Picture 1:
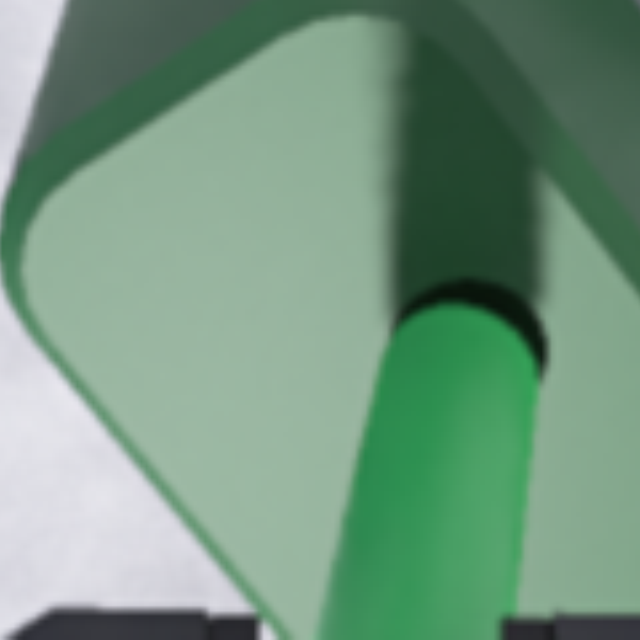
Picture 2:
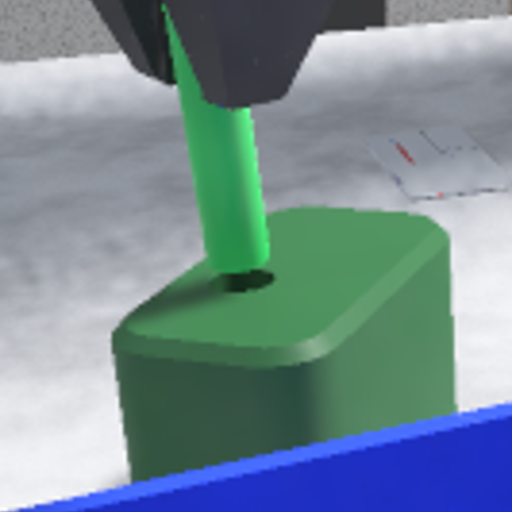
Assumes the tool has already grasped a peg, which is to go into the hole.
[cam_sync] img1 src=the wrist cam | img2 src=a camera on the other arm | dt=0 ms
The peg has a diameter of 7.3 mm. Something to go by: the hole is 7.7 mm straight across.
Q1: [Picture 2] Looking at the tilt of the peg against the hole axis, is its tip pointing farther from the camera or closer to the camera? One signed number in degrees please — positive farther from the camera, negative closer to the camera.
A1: 9
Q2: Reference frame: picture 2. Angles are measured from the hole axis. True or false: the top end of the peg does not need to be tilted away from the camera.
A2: False
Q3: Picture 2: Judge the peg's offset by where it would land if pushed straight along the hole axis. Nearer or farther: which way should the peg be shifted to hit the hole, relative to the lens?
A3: Farther
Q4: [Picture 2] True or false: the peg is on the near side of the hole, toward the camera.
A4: True
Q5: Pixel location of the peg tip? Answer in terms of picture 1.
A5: (457, 384)
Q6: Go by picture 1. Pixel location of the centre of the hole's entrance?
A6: (468, 351)
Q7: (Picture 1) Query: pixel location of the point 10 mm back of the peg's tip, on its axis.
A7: (435, 516)
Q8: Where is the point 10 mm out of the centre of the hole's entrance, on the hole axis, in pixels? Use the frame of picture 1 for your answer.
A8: (475, 500)
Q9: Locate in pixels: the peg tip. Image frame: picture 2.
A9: (238, 257)
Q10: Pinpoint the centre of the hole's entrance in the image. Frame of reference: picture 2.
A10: (242, 280)
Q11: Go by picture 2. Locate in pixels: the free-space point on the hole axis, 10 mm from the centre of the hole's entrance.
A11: (234, 197)
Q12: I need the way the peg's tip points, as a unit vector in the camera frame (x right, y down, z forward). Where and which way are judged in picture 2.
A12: [0.09, 0.82, 0.57]
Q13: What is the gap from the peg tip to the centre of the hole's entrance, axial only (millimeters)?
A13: 3.2
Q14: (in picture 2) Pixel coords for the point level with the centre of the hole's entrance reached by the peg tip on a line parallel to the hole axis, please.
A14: (240, 283)
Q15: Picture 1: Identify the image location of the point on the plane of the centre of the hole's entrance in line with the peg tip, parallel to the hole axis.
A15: (455, 341)
